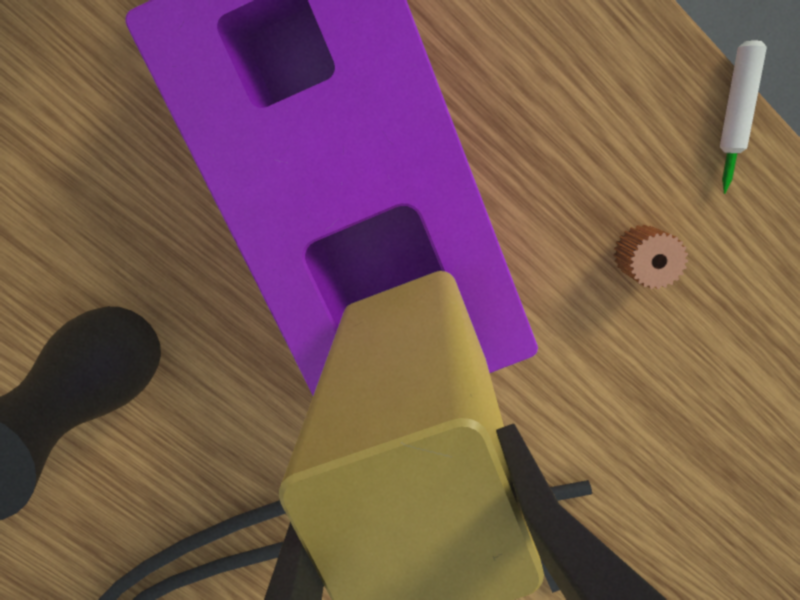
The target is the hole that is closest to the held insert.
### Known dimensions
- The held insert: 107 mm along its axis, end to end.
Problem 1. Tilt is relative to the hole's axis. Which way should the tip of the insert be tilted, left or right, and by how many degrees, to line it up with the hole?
Left, 2 degrees
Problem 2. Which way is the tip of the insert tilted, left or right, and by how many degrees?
Right, 2 degrees
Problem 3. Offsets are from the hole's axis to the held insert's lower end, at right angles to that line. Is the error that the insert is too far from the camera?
Yes
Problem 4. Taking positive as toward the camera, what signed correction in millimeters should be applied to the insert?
+19.9 mm
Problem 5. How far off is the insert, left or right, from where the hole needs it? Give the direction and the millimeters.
12.2 mm right
